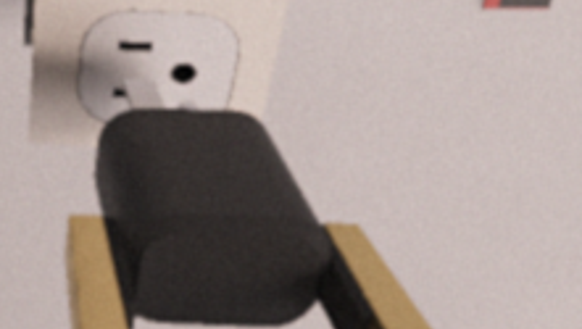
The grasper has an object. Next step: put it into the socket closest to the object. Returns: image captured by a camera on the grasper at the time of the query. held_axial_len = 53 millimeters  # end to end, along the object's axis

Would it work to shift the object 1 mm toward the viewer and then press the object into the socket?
No. Tilt the object's tail end 7° to the left and 4° away from the viewer, pivoting on its tip. Then make that move, and slide it straight in.
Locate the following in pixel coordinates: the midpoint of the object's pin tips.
[159, 108]
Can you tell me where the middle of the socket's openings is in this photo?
[155, 71]
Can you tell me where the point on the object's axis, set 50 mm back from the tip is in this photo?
[221, 267]
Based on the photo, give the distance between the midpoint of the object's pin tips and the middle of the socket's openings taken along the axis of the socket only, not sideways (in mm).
12 mm
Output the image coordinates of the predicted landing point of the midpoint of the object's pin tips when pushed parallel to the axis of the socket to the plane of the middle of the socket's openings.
[154, 77]
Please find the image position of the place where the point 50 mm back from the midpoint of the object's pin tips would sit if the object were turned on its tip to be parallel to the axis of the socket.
[185, 287]
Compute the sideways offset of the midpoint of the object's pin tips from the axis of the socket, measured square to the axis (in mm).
2 mm
